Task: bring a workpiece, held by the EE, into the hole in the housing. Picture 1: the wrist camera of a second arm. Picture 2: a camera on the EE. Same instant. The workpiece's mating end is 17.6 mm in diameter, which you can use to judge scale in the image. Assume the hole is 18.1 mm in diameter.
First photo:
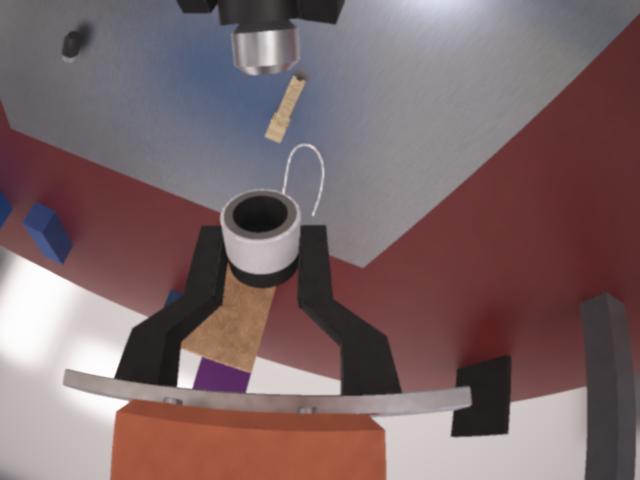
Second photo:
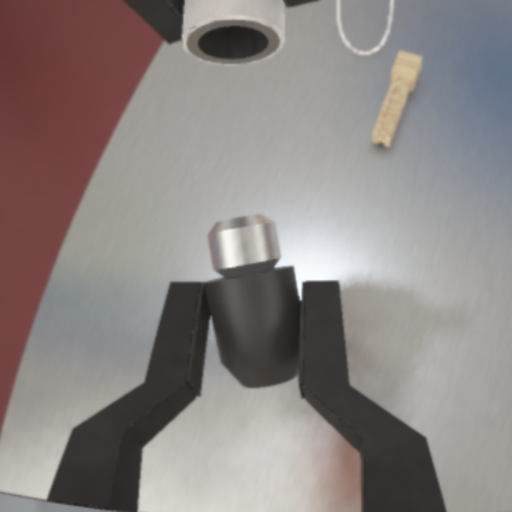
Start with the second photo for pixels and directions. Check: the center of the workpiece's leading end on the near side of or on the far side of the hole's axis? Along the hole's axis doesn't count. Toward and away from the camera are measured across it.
far side

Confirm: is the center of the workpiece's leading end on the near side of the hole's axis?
no
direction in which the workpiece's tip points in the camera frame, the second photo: [-0.17, -0.98, -0.13]

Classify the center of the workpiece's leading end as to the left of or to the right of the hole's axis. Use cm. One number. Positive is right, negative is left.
0.15

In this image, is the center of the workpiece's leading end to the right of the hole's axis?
yes
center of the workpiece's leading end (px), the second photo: (239, 218)
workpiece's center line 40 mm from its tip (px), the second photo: (268, 373)
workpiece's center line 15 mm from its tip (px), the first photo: (263, 16)
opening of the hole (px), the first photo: (260, 213)
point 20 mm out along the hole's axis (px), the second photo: (232, 114)
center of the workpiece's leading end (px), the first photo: (267, 70)
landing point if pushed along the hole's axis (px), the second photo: (238, 59)

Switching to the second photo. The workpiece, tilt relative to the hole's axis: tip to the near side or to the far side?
near side

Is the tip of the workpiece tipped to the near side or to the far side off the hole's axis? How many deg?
near side, 6 deg
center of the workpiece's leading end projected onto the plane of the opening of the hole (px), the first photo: (271, 196)
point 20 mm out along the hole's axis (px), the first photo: (256, 161)

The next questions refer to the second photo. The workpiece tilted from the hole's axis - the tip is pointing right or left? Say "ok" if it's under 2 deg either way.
left

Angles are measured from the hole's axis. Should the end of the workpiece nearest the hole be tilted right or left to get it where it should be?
right
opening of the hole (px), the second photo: (233, 43)

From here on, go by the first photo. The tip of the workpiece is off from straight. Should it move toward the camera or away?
away

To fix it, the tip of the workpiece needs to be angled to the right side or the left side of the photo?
It needs to be angled to the left side.

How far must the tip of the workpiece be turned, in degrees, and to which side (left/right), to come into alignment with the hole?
3 degrees, left
